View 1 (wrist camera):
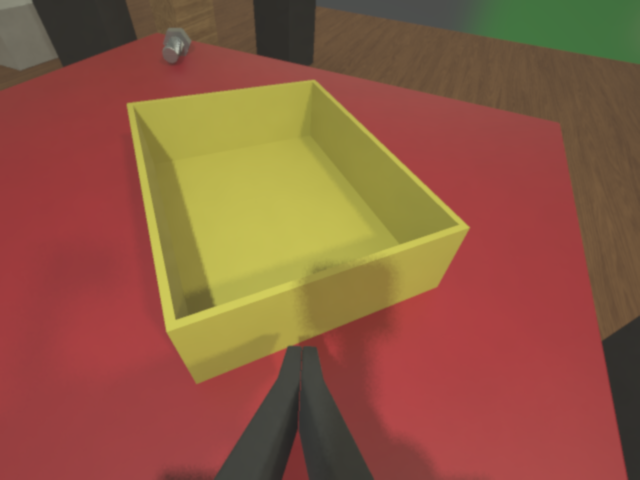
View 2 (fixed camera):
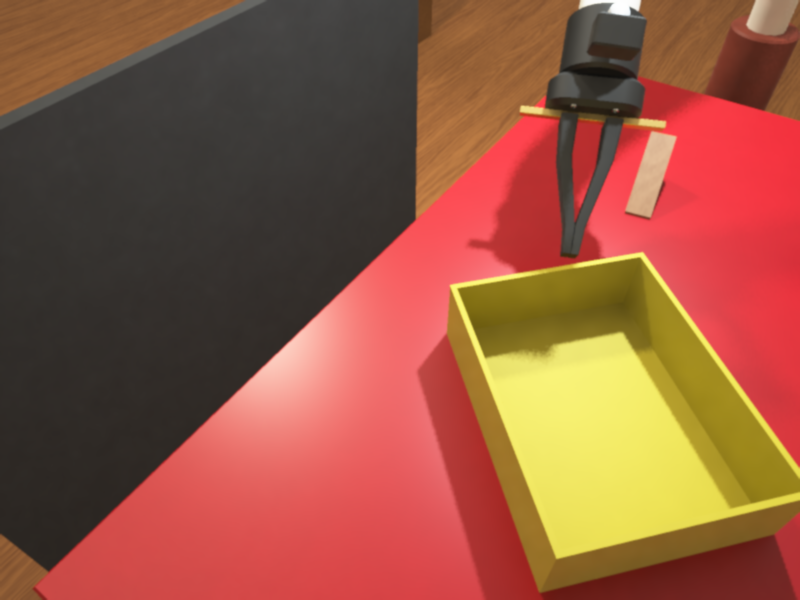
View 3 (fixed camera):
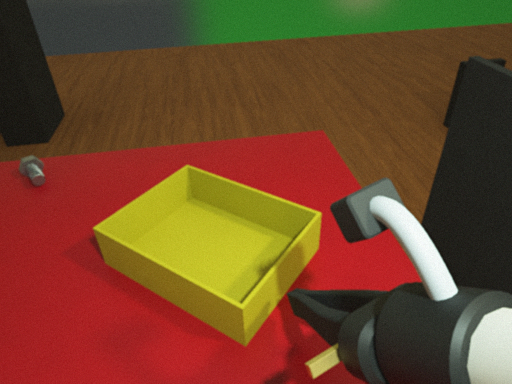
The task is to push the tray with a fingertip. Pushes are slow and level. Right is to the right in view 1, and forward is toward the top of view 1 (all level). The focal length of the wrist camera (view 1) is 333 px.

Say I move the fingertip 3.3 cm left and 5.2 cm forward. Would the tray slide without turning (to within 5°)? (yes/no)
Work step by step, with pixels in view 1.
The push goes from (301, 370) to (243, 272).
In view 1, it goes mostly up.
The center of mass is at (272, 199). Projected to the push's height, it's at (271, 179).
The push's line passes left of the center of mass.
Pushing up, left of the center of mass, turns it clockwise.
Answer: no

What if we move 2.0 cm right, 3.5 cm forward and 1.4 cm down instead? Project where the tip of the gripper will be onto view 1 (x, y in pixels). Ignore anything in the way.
(339, 318)

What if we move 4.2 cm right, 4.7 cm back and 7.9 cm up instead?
(540, 466)

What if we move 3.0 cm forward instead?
(303, 311)

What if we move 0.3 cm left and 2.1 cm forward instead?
(297, 325)

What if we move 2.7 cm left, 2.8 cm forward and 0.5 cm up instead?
(246, 306)

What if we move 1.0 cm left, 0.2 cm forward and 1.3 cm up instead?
(276, 352)

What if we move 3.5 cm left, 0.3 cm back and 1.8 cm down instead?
(225, 391)

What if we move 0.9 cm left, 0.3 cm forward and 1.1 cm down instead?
(282, 372)
